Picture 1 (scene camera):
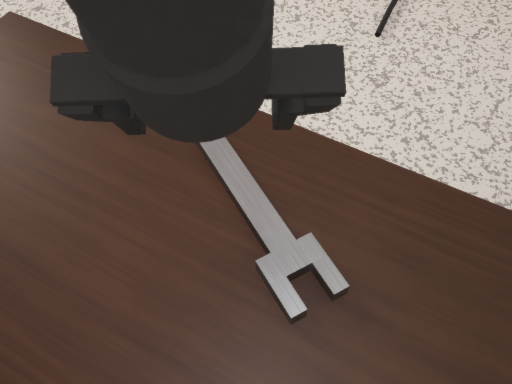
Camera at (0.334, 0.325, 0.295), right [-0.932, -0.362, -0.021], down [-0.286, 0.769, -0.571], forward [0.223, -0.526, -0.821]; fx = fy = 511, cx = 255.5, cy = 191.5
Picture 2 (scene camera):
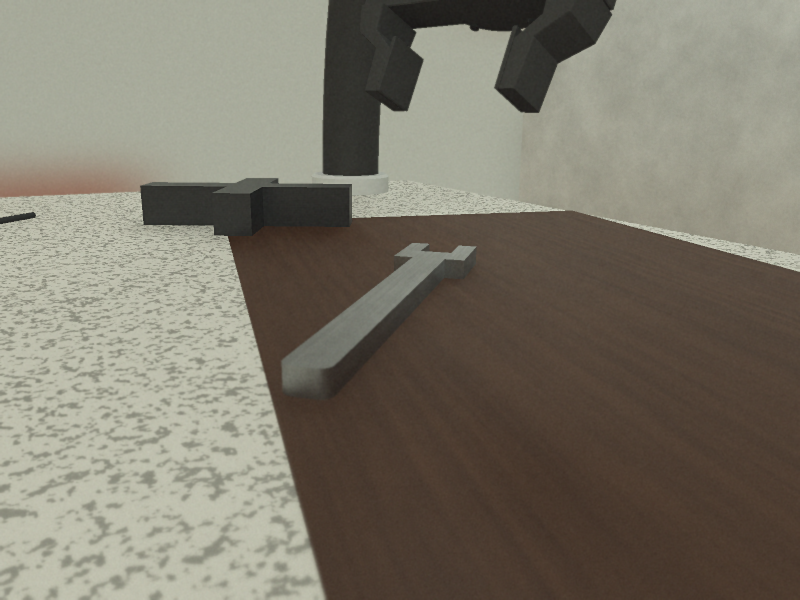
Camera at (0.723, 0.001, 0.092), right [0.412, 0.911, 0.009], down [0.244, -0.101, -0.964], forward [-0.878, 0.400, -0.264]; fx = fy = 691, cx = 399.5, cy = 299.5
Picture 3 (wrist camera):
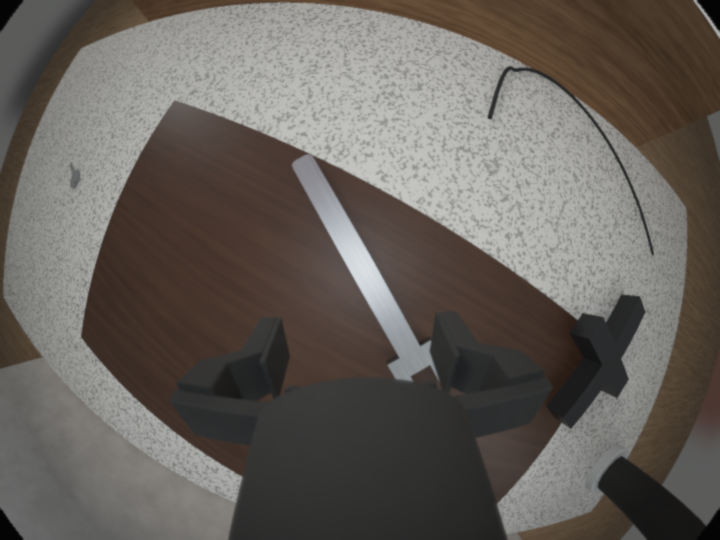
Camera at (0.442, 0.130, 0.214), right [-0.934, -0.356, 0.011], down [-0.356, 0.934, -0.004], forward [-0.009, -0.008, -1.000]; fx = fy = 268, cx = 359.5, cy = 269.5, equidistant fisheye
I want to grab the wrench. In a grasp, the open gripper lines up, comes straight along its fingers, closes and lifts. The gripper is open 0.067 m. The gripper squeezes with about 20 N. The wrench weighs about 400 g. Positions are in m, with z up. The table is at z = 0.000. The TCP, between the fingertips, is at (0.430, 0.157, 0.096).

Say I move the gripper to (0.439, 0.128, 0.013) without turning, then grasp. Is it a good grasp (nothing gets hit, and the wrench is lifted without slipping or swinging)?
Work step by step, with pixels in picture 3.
Open fingertips: (317, 271) and (405, 268)
Their height above the table: 0.013 m
Way in: clear.
The fingers overlap it by 0.003 m from their tips.
They meet a corner or a slope.
That's too steep for friction to hold.
Answer: No.
